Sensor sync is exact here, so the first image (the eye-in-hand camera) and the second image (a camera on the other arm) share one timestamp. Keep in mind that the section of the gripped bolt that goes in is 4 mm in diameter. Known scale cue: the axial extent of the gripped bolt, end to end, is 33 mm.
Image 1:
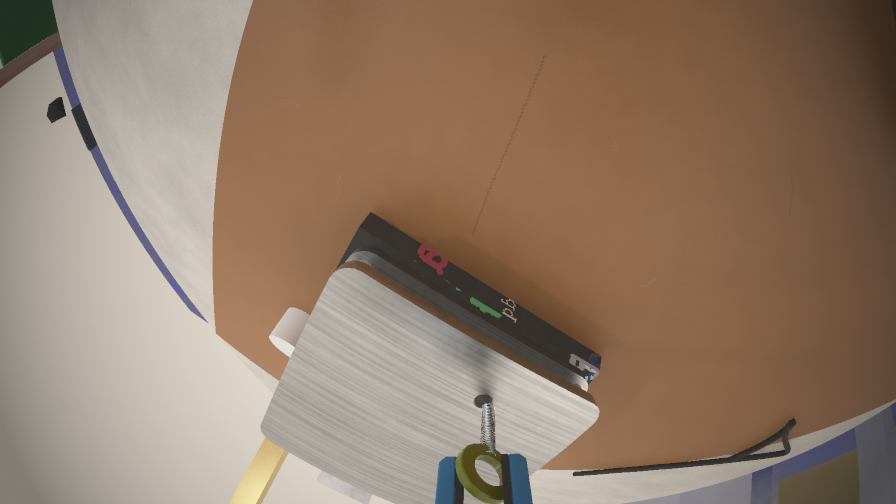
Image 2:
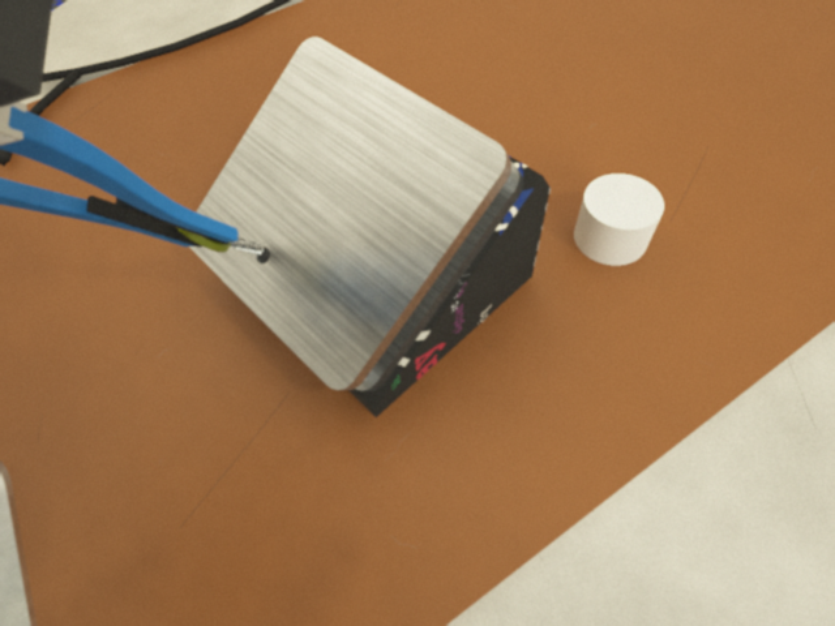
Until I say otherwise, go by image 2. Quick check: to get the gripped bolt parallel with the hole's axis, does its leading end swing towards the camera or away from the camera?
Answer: Towards

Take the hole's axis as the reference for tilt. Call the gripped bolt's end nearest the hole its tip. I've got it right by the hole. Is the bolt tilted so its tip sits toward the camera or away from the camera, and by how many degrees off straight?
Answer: Tip away from the camera, 3.3°

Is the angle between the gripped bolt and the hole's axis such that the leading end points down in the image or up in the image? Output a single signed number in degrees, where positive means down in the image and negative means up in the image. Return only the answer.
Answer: -2.5
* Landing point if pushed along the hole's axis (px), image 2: [260, 250]
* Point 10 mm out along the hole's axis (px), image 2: [241, 248]
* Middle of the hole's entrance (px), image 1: [483, 401]
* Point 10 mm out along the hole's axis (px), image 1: [484, 425]
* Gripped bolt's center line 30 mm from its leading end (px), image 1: [487, 488]

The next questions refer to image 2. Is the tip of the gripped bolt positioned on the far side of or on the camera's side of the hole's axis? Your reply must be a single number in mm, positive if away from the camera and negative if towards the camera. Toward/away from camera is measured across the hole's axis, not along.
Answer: 2

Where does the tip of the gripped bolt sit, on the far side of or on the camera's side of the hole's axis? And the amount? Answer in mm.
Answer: Far side, 2 mm

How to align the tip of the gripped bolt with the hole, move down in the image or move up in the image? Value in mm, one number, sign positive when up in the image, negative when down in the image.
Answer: -1

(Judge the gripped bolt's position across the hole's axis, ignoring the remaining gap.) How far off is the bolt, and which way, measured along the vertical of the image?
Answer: 1 mm toward the top
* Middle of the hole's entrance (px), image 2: [263, 255]
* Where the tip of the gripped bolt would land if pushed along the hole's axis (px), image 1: [488, 406]
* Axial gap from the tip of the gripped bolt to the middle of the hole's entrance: 1 mm
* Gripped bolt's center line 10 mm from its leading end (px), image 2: [238, 243]
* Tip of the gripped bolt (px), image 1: [488, 407]
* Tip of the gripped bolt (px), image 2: [259, 249]
